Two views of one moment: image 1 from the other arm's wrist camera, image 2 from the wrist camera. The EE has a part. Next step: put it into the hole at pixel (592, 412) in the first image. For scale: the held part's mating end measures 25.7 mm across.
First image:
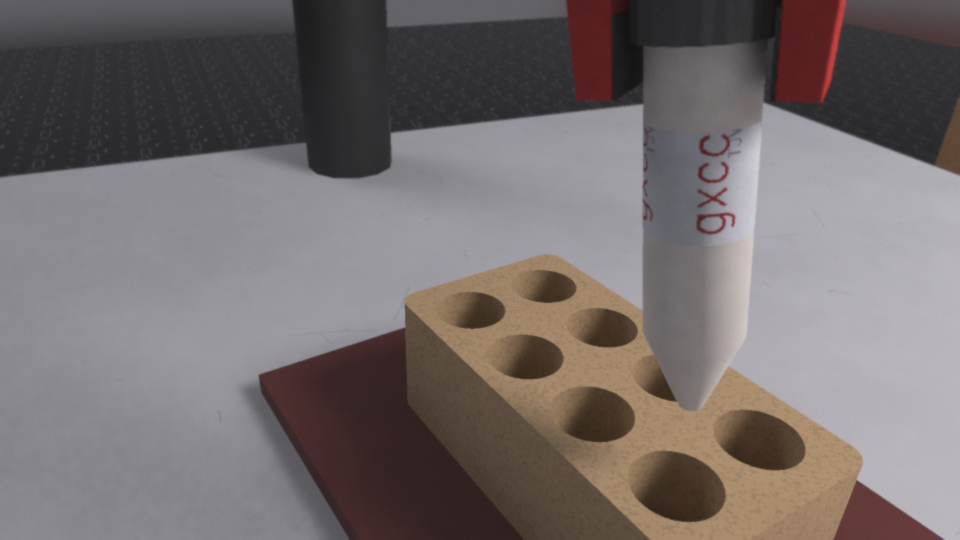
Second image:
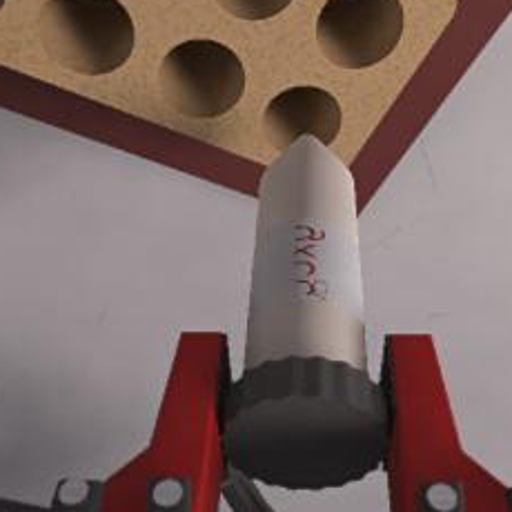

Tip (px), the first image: (690, 404)
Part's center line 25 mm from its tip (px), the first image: (693, 323)
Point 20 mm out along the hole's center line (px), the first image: (599, 361)
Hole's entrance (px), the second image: (202, 80)
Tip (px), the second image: (307, 143)
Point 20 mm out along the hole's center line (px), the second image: (204, 115)
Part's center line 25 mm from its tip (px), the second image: (306, 194)
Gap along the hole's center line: 22.9 mm
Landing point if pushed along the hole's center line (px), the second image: (297, 103)
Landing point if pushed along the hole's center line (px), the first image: (677, 466)
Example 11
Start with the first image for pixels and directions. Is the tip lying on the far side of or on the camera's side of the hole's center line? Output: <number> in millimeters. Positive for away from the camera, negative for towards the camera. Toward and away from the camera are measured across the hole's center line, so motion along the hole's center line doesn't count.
-15.5
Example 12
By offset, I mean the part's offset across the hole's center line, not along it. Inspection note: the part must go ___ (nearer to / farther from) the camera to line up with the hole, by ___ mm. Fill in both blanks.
Farther from, 15.5 mm
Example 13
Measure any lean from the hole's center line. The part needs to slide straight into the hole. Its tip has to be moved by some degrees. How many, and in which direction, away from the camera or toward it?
3 degrees, away from the camera.
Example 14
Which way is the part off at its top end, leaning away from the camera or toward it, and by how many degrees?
Away from the camera, 3°
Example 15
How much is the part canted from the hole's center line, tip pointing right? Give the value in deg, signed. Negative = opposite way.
8
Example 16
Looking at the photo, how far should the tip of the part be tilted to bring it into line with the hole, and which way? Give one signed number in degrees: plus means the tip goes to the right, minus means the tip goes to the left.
-8°
